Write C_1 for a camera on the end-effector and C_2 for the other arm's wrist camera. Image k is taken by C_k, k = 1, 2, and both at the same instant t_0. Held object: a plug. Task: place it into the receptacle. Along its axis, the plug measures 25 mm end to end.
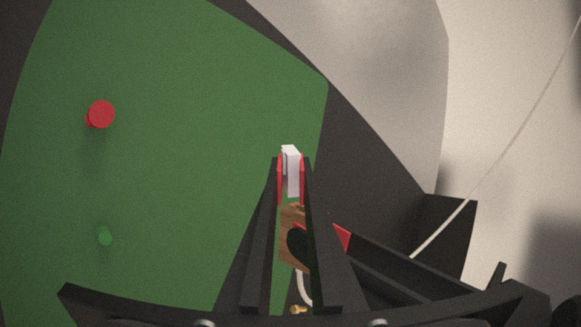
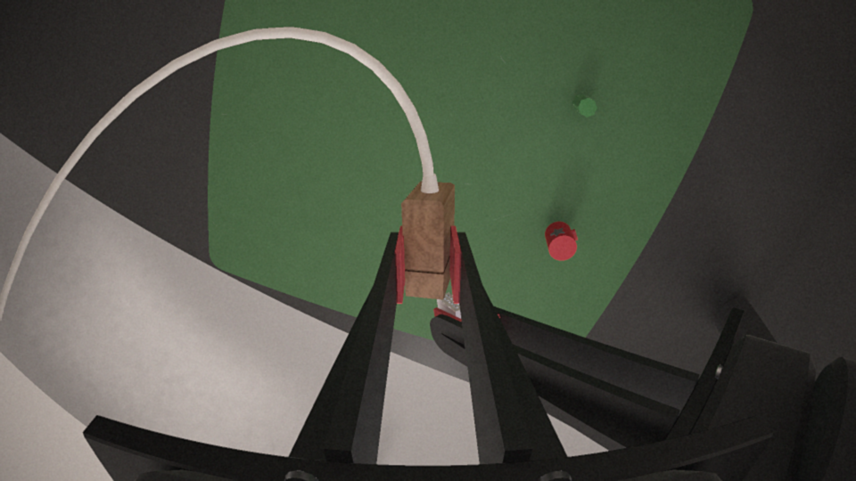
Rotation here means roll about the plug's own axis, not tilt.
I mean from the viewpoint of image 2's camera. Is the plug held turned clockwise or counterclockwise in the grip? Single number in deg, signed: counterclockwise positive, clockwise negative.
-12
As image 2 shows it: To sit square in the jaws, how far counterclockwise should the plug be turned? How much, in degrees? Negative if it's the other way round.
12
